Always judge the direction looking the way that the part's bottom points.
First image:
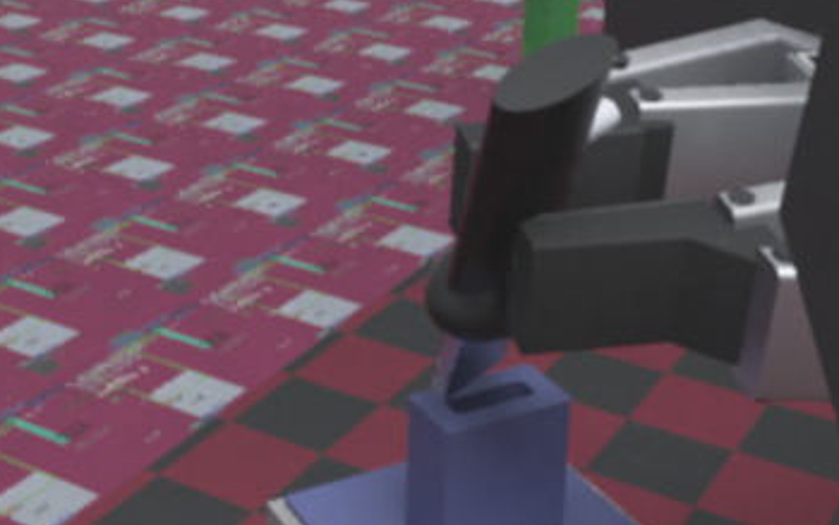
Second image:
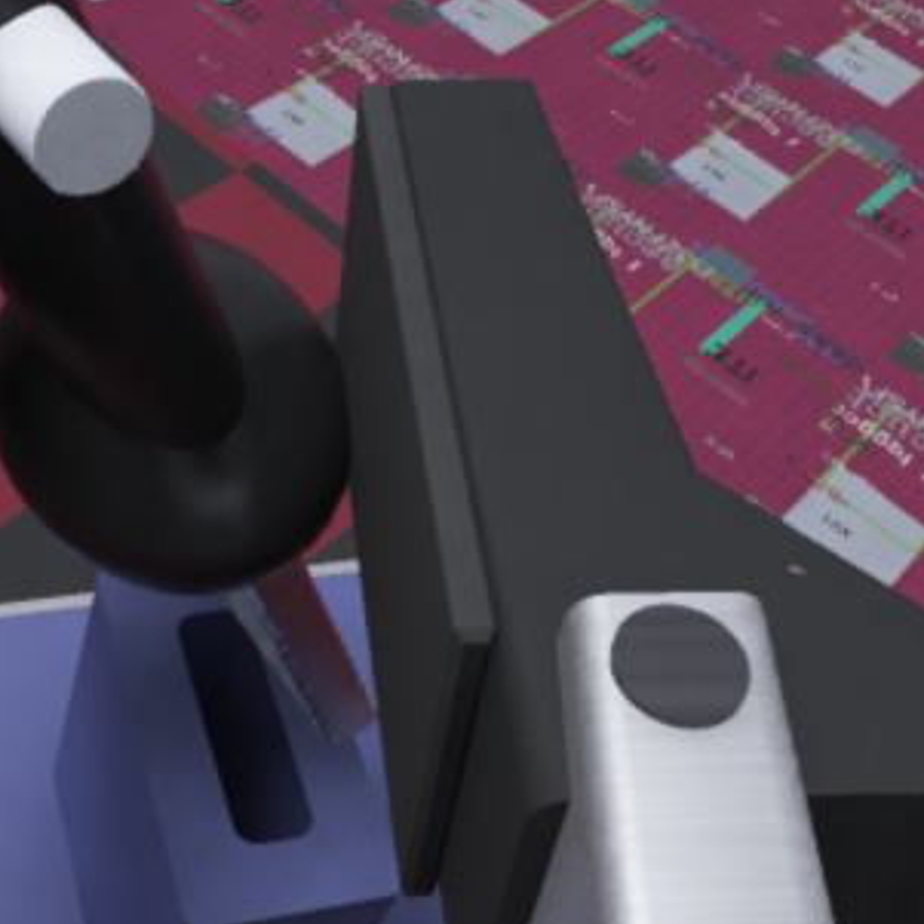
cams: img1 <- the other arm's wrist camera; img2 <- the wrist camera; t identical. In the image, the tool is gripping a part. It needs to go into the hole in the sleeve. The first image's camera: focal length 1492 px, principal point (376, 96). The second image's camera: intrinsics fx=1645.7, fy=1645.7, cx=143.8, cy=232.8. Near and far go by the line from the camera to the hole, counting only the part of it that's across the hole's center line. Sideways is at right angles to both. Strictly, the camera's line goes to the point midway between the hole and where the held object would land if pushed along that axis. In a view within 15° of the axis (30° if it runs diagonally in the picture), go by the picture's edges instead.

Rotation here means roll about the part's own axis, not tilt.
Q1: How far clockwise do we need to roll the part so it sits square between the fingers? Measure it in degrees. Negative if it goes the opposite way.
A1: 27
